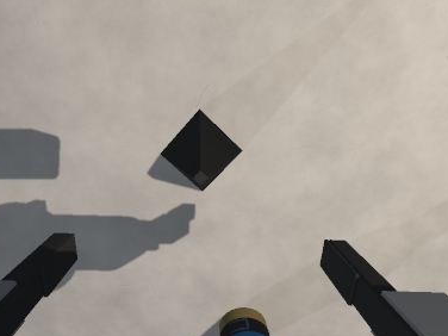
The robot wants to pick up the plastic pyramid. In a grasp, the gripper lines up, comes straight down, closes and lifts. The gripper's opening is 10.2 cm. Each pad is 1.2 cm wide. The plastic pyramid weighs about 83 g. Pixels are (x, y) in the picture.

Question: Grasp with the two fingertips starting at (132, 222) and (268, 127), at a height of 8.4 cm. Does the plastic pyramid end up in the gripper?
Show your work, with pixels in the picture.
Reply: Way in: clear.
The fingers overlap it by 0.5 cm from their tips.
Width at the pads: 1.0 cm
Once gripped, the pads press on it about 15° from head-on.
Weight: about 83 g
Center of mass: (201, 157), 0.0 cm horizontally from the middle of where it's gripped
The pads can hold that.
Answer: Yes
